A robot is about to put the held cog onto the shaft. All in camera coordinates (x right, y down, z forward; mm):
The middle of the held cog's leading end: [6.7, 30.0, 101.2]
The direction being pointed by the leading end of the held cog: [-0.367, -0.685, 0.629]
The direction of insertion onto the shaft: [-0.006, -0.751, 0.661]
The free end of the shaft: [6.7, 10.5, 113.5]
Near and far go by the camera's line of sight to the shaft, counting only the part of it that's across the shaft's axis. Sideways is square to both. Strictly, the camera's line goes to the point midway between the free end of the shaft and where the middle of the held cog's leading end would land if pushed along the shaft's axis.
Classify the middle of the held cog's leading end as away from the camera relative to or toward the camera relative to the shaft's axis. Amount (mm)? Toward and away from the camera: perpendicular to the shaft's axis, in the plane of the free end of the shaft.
Away, 3.6 mm
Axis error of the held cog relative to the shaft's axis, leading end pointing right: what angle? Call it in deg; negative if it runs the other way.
-21
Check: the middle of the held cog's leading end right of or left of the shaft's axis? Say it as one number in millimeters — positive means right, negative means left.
-0.5
